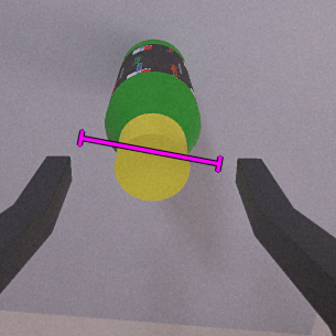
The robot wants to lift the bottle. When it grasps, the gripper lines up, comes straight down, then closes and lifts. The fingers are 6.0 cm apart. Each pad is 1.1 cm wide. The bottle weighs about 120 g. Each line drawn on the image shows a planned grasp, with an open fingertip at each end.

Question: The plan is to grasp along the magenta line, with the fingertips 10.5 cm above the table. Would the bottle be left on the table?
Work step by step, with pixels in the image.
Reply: Open fingertips: (81, 138) and (219, 163)
Way in: clear.
The fingers overlap it by 2.2 cm from their tips.
Width at the pads: 2.8 cm
Once gripped, the pads press on it head-on.
Weight: about 120 g
Center of mass: (153, 100), 0.4 cm horizontally from the middle of where it's gripped
The pads can hold that.
Answer: No
